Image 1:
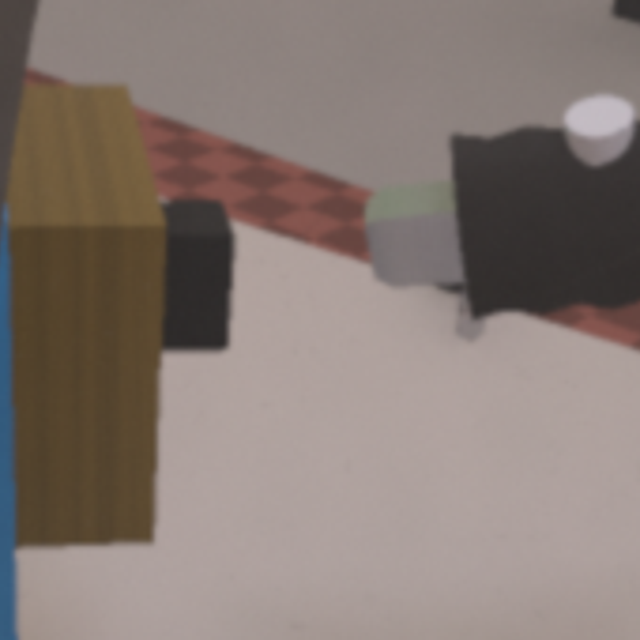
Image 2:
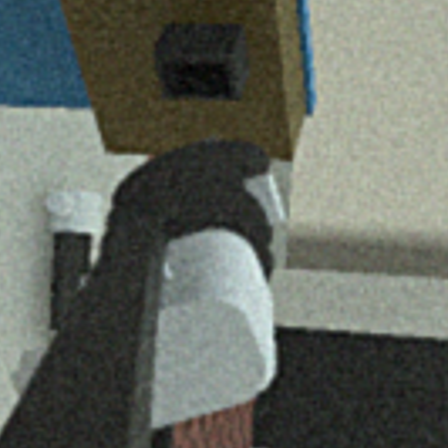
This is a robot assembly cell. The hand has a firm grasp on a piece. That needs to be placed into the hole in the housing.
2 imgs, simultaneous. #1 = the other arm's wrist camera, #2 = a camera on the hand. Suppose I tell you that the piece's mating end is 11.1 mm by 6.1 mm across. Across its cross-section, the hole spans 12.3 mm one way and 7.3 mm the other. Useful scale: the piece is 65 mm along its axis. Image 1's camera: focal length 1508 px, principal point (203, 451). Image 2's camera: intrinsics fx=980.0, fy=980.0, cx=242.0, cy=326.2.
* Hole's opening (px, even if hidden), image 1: (226, 275)
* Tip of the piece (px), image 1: (370, 239)
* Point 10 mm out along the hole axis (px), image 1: (307, 273)
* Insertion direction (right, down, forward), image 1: [-0.99, 0.03, -0.14]
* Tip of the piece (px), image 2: (192, 156)
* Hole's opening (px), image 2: (196, 79)
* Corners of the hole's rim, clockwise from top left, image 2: (160, 61), (225, 62), (231, 96), (167, 94)
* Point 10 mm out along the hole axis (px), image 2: (183, 113)
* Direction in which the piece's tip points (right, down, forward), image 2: [0.00, -0.53, 0.85]
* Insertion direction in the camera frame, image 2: [0.20, -0.77, 0.61]
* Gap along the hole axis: 18 mm
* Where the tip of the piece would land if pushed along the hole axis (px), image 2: (215, 91)
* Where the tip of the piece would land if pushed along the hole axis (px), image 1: (224, 241)
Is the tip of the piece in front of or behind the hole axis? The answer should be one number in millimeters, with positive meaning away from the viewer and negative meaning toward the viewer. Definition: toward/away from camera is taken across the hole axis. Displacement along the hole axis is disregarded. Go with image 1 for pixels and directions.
1
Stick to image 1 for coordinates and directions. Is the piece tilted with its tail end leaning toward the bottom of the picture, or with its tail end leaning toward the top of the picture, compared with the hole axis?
Up
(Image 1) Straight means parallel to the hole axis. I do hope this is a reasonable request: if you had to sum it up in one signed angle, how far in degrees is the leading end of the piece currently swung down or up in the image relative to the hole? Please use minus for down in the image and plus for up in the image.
-4°
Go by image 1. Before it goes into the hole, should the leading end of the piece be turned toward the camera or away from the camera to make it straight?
toward
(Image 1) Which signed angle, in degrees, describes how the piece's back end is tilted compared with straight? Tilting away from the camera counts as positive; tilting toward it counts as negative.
-22°
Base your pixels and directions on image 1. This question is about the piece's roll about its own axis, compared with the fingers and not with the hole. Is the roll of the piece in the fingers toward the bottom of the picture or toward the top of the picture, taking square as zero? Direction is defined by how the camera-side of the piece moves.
Down
